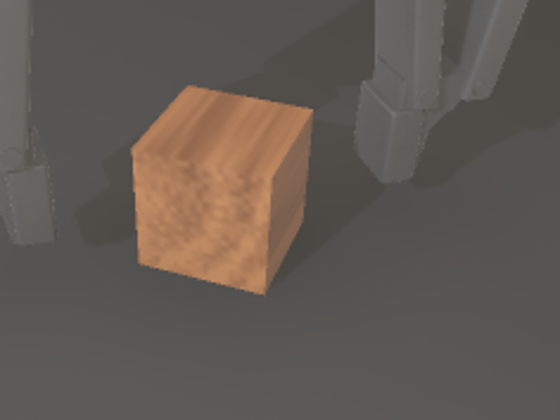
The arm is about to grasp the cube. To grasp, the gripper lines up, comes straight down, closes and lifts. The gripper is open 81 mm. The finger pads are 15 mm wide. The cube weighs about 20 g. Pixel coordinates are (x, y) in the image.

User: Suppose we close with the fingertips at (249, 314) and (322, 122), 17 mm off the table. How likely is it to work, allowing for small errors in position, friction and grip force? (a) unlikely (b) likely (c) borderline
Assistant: b
